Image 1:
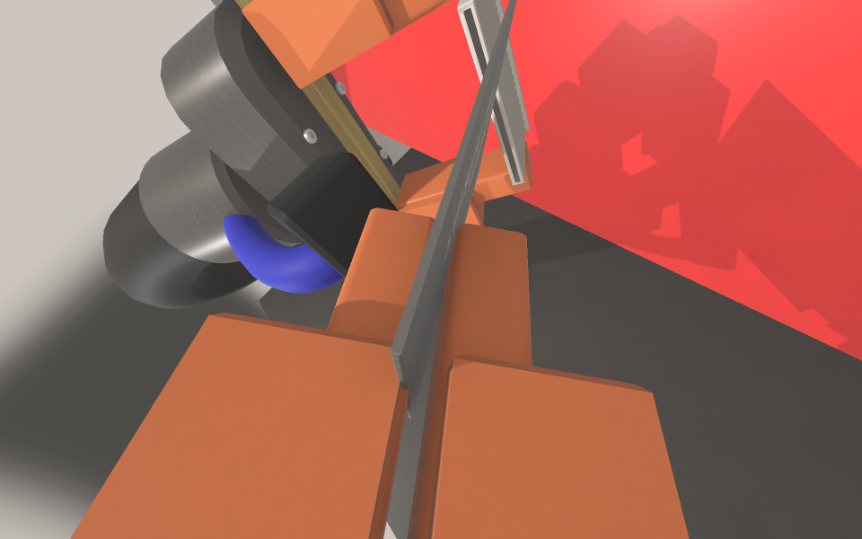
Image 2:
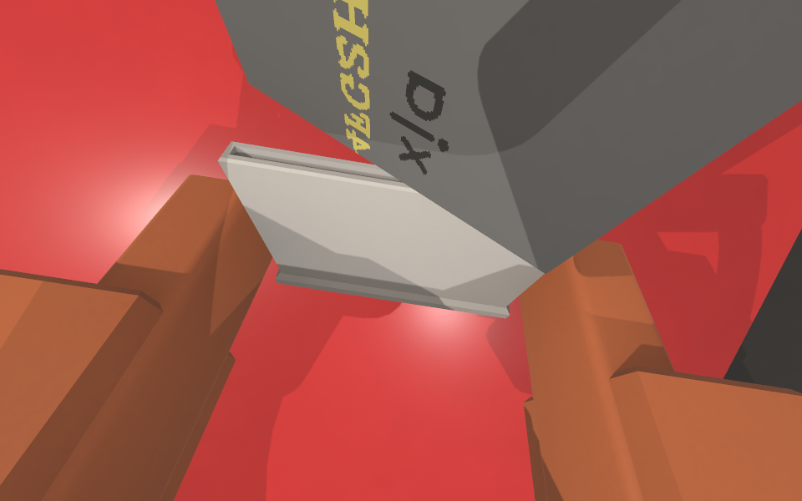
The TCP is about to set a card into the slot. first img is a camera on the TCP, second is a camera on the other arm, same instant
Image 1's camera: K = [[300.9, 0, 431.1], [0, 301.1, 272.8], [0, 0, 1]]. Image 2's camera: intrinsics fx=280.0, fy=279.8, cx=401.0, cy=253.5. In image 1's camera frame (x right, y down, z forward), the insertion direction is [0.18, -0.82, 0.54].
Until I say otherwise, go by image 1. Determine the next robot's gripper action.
Tilt the card's back end 5° to the right and 2° nearer to the camera, pivoting on its leading end. Turn it 29° anticlockwise, as seen from its back end. Move the card 1.8 mm to the right and 5.2 mm further from the camera. Then guide it straight in.

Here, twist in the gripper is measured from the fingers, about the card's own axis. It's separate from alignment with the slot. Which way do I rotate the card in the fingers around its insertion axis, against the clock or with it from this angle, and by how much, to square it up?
With the clock, 2°

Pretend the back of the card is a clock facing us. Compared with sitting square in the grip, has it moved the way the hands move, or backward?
It has moved backward, 2°.
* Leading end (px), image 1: (493, 98)
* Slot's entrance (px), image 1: (497, 113)
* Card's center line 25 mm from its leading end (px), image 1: (478, 151)
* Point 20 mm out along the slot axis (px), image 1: (493, 152)
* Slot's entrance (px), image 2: (414, 179)
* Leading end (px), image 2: (379, 165)
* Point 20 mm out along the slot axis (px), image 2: (446, 14)
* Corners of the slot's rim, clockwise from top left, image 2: (237, 146), (589, 203), (592, 213), (231, 154)
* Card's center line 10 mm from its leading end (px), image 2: (381, 102)
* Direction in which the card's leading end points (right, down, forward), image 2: [-0.09, 0.44, 0.89]
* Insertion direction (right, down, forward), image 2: [-0.10, 0.52, 0.85]
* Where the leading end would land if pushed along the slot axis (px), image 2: (379, 172)
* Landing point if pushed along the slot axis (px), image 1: (493, 96)

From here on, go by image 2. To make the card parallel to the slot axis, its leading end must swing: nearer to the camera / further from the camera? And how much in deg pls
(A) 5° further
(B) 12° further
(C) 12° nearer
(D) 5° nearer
D

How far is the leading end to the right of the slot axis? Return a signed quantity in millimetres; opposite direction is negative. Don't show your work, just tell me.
-5.4

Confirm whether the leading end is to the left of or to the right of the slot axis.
Left
